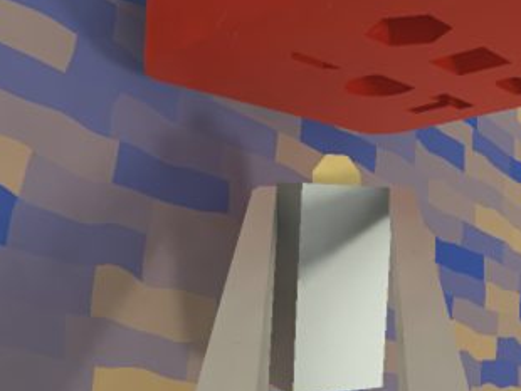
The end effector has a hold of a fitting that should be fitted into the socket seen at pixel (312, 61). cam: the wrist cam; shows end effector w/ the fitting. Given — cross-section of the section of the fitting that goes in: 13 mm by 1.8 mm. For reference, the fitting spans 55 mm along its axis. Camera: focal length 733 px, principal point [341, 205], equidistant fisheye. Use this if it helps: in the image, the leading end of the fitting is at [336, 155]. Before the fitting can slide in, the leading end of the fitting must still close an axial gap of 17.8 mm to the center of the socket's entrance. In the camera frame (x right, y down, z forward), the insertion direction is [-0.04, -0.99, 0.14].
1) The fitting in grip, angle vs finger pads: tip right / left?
Right
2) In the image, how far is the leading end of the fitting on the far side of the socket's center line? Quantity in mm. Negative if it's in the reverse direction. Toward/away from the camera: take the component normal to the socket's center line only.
15.5
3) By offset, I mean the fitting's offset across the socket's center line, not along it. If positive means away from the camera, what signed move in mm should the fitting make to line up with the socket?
-15.5 mm
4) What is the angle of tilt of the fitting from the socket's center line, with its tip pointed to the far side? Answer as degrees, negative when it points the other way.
-10
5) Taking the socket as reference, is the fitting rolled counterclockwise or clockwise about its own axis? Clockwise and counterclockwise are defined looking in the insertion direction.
Counterclockwise
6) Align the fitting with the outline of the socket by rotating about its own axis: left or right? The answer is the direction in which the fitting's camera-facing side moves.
Right
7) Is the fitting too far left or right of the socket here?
right
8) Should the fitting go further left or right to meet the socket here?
left
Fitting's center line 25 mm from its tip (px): [331, 261]
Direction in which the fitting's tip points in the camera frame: [0.05, -1.00, -0.02]
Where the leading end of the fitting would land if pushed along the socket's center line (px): [333, 82]
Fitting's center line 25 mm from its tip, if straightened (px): [340, 262]
